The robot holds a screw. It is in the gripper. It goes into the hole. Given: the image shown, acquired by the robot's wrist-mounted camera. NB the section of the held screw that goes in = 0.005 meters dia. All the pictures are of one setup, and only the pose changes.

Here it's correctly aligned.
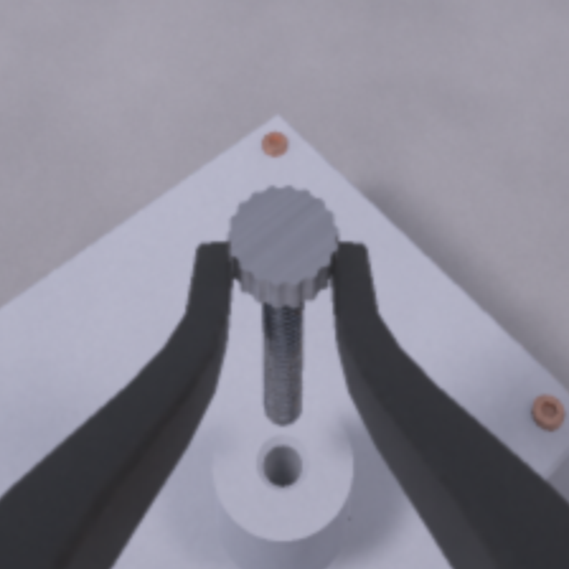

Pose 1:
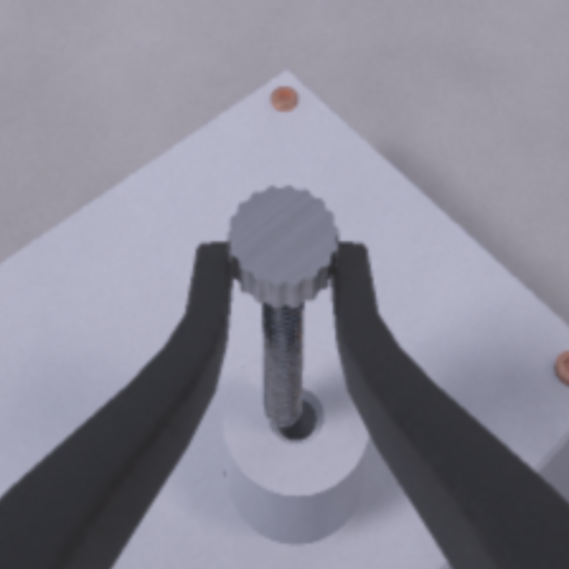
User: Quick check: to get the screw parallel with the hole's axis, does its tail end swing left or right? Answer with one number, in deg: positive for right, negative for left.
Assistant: 0
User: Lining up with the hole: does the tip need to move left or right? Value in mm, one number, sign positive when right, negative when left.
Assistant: 1.7
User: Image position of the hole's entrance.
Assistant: (296, 415)
